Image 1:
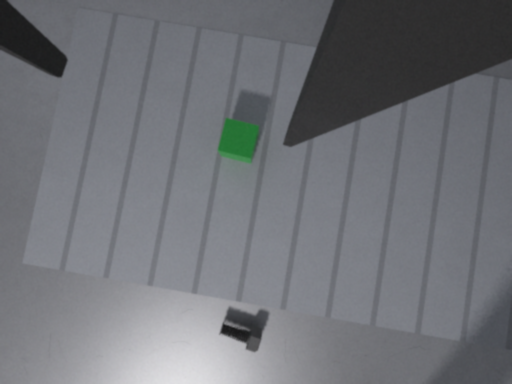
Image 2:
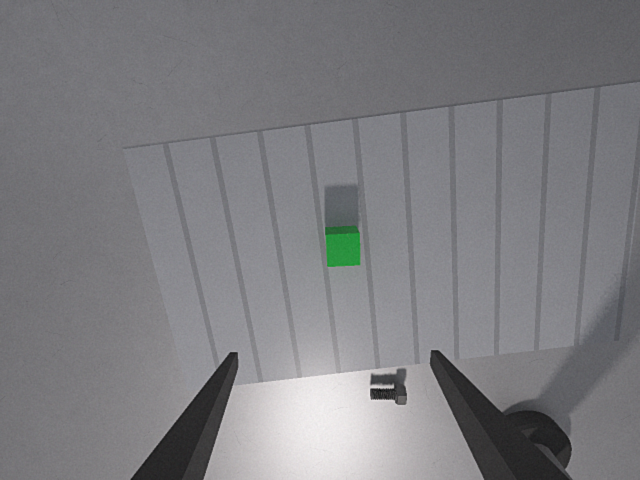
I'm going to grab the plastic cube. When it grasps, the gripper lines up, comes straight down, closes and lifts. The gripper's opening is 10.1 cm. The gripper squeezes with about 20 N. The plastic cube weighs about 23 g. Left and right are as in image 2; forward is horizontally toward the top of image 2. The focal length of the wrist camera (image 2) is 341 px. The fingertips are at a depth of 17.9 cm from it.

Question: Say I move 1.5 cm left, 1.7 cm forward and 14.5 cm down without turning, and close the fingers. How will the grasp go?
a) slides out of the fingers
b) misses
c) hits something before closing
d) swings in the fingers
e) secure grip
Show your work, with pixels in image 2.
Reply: Open fingertips: (255, 248) and (364, 248)
Their height above the table: 1.2 cm
Way in: clear.
The fingers overlap it by 1.8 cm from their tips.
Width at the pads: 2.9 cm
Once gripped, the pads press on it head-on.
Weight: about 23 g
Center of mass: (342, 245), 0.3 cm horizontally from the middle of where it's gripped
The pads can hold that.
Answer: e
